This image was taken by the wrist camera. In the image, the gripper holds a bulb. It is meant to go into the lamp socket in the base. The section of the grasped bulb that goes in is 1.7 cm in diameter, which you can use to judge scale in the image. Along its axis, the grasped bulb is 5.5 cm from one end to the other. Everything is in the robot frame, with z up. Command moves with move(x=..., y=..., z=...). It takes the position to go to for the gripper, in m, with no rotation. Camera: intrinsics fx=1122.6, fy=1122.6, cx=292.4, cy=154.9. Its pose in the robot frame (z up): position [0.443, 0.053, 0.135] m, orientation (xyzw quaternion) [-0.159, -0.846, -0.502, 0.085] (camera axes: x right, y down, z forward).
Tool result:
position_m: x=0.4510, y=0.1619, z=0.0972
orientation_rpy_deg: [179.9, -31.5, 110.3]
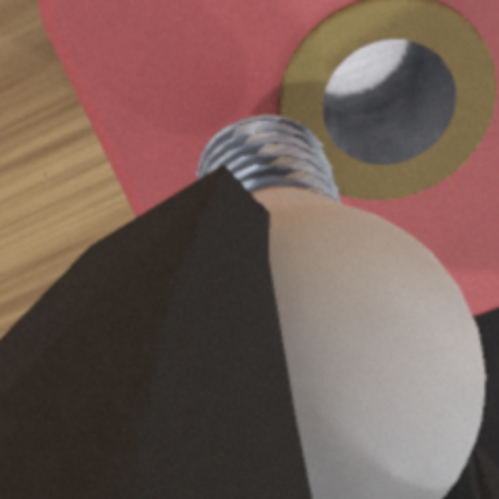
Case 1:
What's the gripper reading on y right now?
0.1619
